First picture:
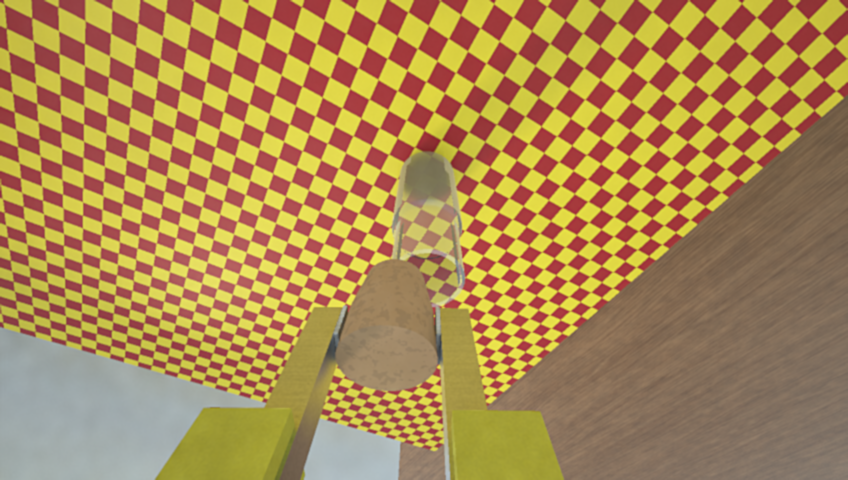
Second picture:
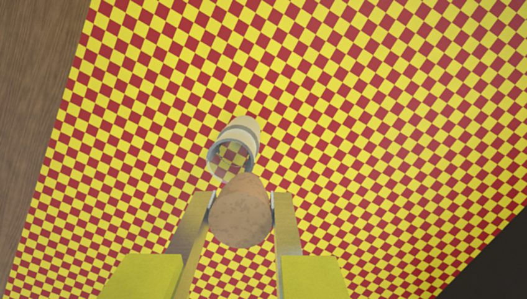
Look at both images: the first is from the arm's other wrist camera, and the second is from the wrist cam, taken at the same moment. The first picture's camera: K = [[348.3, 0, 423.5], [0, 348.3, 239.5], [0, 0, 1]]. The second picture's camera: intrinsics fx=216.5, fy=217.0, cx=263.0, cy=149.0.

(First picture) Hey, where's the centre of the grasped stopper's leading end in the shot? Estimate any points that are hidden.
(395, 281)
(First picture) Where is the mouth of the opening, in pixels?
(427, 279)
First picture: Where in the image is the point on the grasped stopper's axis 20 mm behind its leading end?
(391, 317)
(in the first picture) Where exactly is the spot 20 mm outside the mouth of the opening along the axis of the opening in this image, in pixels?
(427, 309)
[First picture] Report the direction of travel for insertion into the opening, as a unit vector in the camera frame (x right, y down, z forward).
[0.01, -0.55, 0.83]
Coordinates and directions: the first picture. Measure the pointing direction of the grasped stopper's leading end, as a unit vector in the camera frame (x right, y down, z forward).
[0.01, -0.55, 0.83]
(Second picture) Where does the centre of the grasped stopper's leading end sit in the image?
(246, 188)
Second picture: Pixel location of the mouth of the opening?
(230, 161)
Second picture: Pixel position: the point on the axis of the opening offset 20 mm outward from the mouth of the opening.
(225, 171)
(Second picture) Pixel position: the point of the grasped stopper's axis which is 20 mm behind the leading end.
(243, 202)
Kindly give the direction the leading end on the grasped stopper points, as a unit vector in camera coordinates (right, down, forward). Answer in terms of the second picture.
[0.00, -0.27, 0.96]
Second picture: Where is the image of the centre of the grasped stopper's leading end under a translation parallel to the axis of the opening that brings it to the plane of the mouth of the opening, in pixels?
(248, 178)
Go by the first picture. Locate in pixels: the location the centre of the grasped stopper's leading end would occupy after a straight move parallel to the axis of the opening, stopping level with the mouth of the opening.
(398, 257)
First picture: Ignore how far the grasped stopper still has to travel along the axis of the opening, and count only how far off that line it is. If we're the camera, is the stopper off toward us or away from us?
toward us
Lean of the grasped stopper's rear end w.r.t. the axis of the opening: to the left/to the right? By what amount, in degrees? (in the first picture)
0°
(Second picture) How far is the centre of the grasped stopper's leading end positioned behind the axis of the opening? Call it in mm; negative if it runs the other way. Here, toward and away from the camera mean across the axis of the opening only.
8.7
